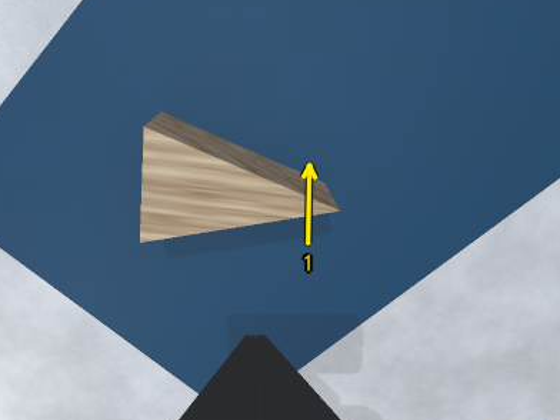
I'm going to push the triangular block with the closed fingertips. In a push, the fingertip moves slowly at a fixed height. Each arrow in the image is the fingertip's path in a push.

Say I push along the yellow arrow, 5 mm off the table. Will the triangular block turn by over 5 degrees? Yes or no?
Yes
